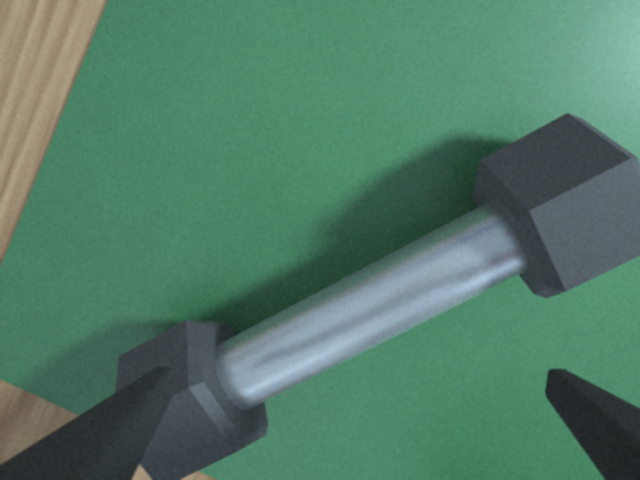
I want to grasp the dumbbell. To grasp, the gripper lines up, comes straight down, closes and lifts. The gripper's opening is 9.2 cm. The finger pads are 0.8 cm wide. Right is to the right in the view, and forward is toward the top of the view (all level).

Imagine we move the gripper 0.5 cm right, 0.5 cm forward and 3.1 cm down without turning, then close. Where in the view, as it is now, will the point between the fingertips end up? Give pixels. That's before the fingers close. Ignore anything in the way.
[367, 309]

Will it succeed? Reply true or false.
false

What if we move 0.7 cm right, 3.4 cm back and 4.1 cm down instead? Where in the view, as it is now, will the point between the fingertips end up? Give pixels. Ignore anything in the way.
[369, 402]

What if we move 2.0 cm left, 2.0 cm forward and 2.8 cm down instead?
[286, 268]

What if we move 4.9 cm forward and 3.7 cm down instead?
[353, 166]
